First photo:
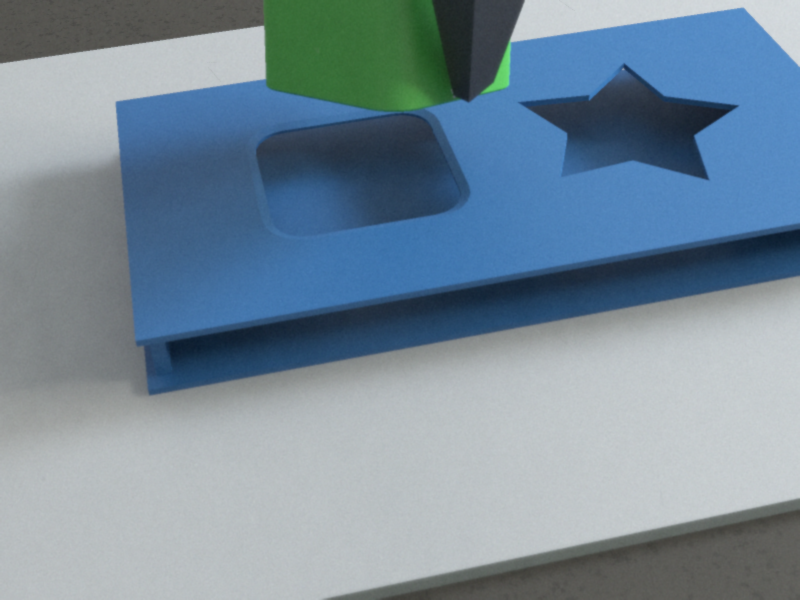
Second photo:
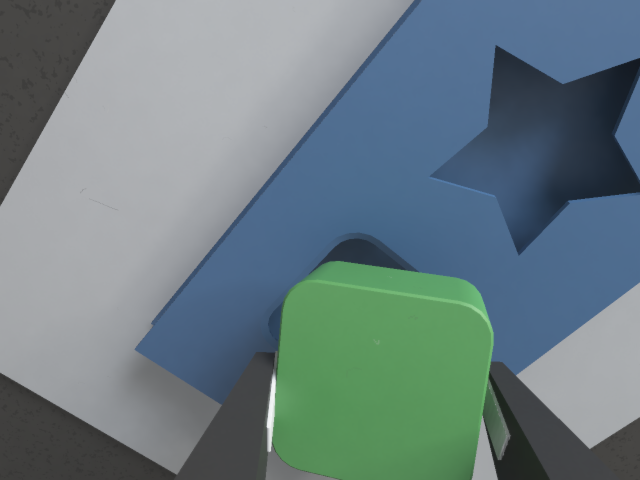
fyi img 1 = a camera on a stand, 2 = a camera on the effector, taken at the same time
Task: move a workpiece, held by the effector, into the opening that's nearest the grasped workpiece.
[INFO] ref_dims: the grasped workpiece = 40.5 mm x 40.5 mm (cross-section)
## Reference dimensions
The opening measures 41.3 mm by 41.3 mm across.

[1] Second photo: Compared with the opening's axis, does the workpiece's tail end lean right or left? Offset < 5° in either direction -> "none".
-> Left
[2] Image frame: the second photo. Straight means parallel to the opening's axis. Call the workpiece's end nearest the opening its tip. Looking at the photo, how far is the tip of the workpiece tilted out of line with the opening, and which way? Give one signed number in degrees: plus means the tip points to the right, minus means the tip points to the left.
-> 8°
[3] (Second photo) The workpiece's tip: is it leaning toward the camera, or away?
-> away
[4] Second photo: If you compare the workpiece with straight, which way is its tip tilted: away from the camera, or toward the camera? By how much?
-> Away from the camera, 18 degrees
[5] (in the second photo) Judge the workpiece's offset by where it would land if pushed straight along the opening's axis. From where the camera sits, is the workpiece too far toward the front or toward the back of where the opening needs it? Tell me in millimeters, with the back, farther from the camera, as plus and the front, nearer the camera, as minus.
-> -5.6 mm
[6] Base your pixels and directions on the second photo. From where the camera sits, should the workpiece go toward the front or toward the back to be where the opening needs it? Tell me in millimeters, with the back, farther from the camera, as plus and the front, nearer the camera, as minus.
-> +5.6 mm
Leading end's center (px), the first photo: [387, 86]
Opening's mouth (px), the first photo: [354, 167]
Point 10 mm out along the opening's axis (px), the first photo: [351, 129]
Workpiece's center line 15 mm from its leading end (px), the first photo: [388, 14]
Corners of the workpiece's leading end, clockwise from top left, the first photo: [255, 86], [381, 63], [518, 86], [395, 115]
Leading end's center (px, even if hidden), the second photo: [386, 352]
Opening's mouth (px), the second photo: [360, 324]
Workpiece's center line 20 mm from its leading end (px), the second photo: [375, 387]
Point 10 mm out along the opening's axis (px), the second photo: [360, 347]
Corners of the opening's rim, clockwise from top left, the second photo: [352, 228], [468, 319], [366, 404], [257, 329]
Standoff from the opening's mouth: 19.7 mm
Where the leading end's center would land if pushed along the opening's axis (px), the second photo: [382, 306]
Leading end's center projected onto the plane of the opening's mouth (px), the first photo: [392, 163]
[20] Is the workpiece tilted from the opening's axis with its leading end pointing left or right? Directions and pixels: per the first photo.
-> Left
